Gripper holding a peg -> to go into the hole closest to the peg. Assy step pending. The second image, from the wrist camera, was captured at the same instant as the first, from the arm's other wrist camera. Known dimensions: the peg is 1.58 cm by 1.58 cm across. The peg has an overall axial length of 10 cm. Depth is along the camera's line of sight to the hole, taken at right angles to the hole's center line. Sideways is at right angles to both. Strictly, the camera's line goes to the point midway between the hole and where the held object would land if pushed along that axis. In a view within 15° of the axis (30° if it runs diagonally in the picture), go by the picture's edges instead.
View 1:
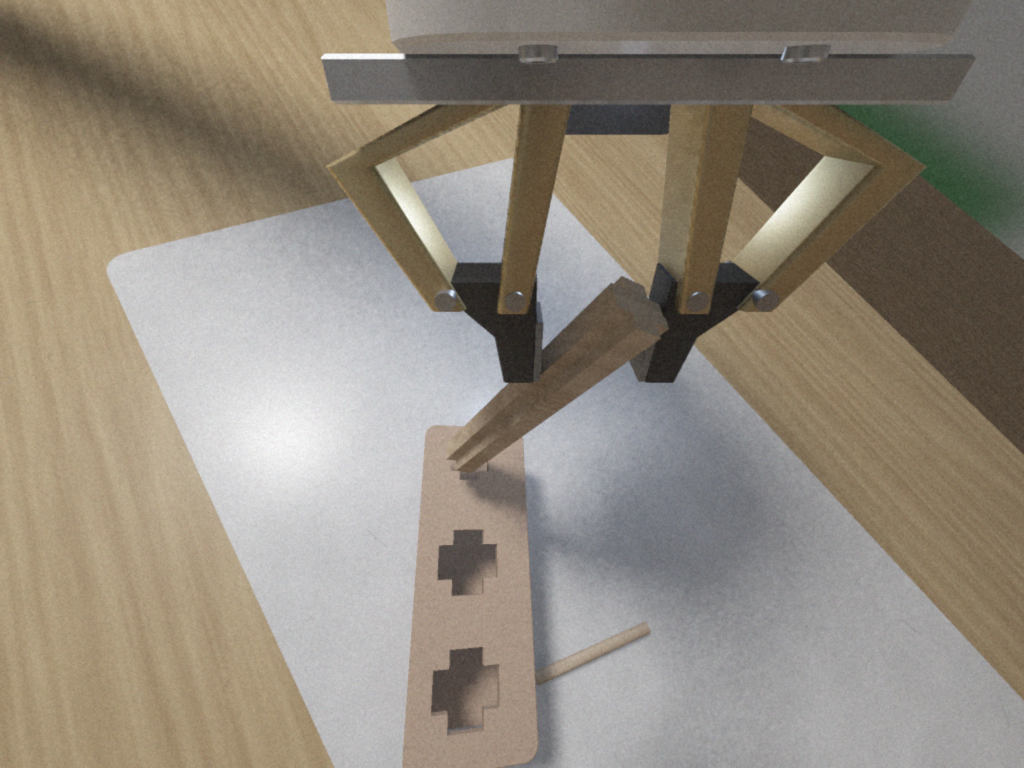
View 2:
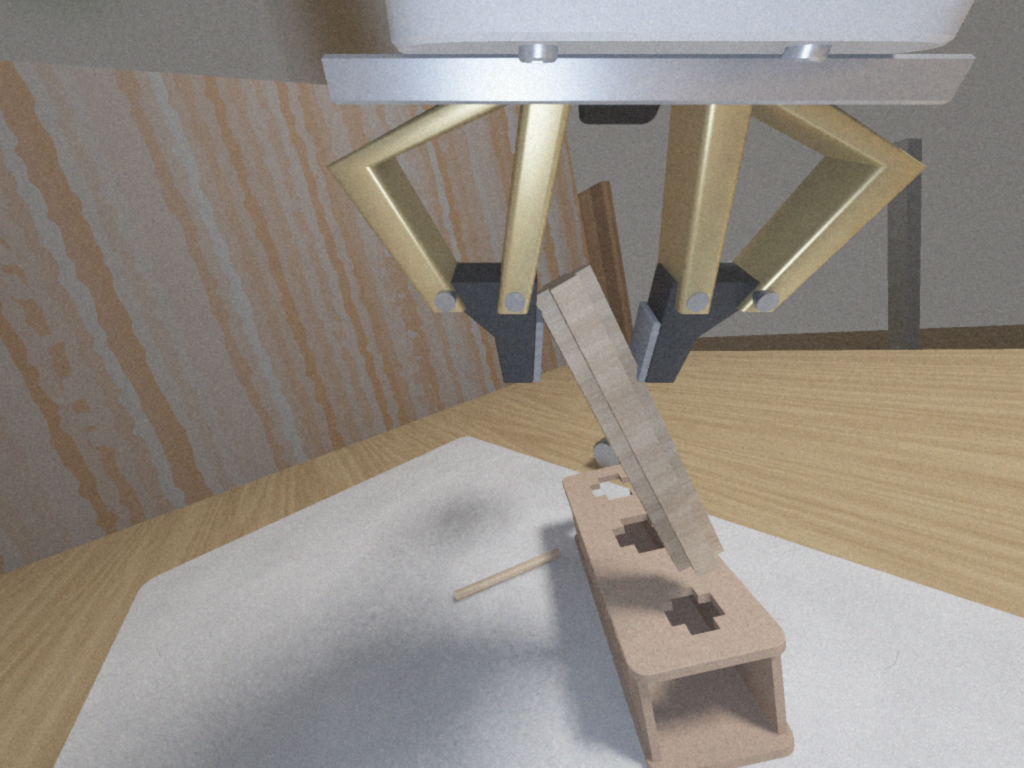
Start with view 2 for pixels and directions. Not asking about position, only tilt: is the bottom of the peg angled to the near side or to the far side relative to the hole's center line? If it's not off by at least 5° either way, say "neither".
far side
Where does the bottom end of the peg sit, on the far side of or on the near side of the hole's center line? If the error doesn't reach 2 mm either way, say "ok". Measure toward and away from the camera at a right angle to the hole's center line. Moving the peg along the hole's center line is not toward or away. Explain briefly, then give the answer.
View 2: bottom at [695, 553], hole at [691, 609]
View 1: bottom at [464, 453], hole at [469, 461]
Let g be the gap along the axis, d the offset away from view 2's camera, and s the offset to the right in view 2
s ≈ 3.8 mm
In view 2 it looks 16.0 mm out along the axis: 0.7 g + 0.72 d - 0.01 s = 16.0
In view 1 it looks 1.7 mm out along the axis: 0.27 g - 0.96 d - 0.06 s = 1.7
Solving: g = 19.4 mm, d = 3.4 mm
Answer: far side
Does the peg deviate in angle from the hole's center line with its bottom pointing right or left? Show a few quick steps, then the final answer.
Bottom at [695, 553]
50 mm back along its center line: [636, 435]
If it were straight, that would be at [676, 412]
The difference has a component of 41.7 px left
At about 3.6 px/mm, that's 41.7 / 3.6 = 11.6 mm
Its back end leans asin(11.6 / 50) = 13° that way, so its bottom points right
Answer: right
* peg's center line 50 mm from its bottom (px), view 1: [525, 402]
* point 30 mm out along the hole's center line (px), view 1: [479, 442]
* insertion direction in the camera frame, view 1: [-0.23, 0.43, 0.87]
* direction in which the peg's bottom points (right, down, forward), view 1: [-0.49, 0.47, 0.73]
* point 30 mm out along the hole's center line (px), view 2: [680, 532]
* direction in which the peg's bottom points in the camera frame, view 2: [0.49, 0.82, 0.28]
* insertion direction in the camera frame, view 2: [0.23, 0.95, 0.22]
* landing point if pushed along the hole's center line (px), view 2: [702, 601]
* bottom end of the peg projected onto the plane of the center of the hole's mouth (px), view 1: [459, 464]
